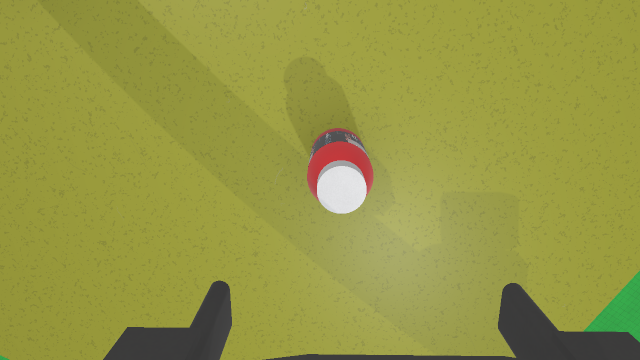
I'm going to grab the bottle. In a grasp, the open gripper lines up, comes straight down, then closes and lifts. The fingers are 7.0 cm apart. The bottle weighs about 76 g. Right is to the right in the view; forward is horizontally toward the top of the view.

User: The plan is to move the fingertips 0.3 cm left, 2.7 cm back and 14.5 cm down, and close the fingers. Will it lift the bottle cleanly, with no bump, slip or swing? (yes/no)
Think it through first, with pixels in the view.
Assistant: Open fingertips: (280, 211) and (395, 212)
Their height above the table: 7.6 cm
Way in: clear.
The fingers overlap it by 1.6 cm from their tips.
They only catch its edge, so the first finger pushes it aside.
Answer: no
